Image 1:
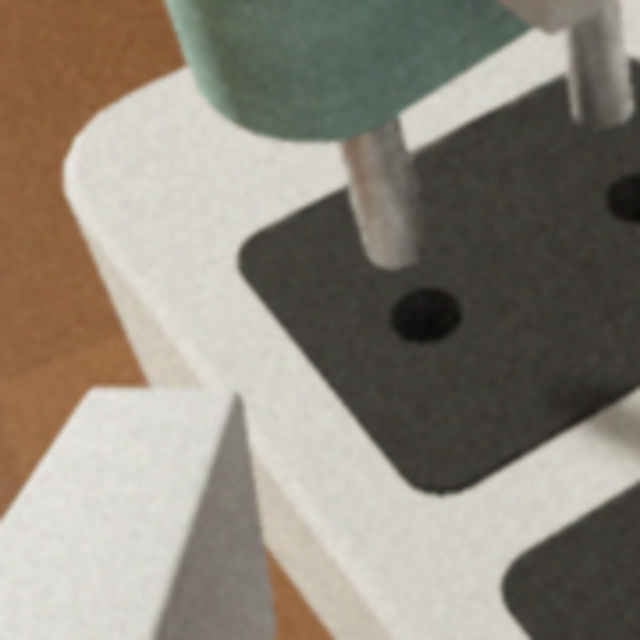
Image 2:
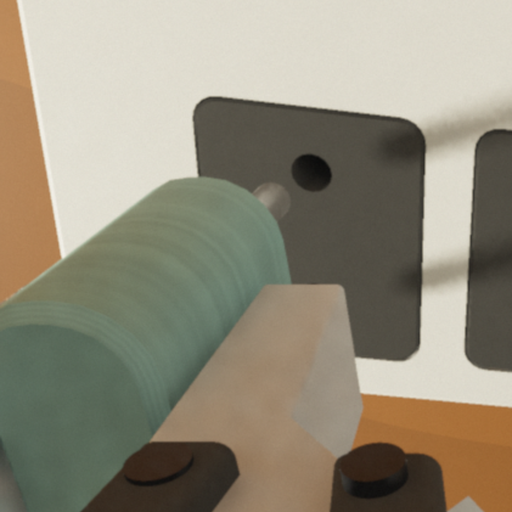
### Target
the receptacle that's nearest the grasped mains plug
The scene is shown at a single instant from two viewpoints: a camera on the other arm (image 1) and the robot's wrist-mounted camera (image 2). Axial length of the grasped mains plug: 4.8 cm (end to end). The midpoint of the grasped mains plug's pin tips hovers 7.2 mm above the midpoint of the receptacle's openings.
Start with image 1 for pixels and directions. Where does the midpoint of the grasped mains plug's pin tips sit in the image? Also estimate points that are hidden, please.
(504, 180)
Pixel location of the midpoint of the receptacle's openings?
(535, 255)
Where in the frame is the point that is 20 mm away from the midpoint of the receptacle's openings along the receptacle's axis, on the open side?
(507, 51)
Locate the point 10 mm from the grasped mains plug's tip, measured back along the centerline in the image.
(483, 70)
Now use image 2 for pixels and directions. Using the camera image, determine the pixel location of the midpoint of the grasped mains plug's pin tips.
(287, 266)
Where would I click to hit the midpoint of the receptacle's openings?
(313, 238)
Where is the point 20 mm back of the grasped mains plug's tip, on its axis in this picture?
(226, 341)
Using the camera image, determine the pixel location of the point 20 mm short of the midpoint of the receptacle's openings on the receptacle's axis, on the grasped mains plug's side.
(270, 307)
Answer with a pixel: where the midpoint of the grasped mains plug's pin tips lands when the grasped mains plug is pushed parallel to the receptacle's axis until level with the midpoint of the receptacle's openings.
(302, 243)
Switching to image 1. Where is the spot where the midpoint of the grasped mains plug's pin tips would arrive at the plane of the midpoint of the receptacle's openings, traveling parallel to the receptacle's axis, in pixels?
(514, 248)
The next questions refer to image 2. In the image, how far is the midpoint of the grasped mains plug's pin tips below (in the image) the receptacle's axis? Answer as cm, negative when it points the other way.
0.07
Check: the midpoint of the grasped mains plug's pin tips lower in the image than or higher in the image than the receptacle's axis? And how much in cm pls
0.07 cm lower
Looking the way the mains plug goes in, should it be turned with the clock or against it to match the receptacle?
With it
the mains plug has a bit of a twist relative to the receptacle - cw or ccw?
ccw
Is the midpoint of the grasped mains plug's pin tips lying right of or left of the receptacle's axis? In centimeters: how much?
0.16 cm left
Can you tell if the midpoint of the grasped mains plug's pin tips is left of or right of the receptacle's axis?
Left
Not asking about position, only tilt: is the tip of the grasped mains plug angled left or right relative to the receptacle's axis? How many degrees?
4° right
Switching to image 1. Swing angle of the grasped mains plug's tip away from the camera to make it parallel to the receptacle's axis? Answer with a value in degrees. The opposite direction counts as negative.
3
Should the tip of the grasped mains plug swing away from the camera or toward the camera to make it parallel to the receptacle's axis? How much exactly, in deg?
3° away
